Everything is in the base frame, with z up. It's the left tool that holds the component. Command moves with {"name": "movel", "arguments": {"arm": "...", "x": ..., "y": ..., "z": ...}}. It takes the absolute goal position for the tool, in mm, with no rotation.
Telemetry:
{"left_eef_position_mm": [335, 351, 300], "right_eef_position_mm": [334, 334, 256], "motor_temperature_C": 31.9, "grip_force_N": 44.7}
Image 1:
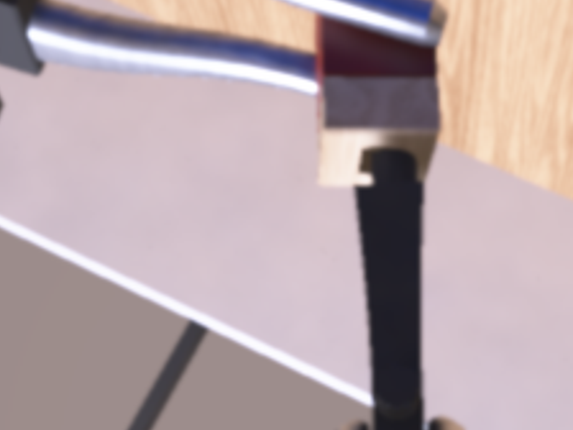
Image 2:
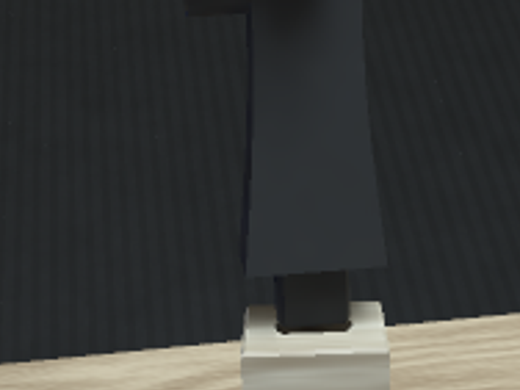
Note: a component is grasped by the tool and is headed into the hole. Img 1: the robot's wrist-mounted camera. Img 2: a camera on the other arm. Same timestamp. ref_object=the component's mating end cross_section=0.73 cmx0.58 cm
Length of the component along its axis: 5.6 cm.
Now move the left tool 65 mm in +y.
{"name": "movel", "arguments": {"arm": "left", "x": 335, "y": 416, "z": 300}}
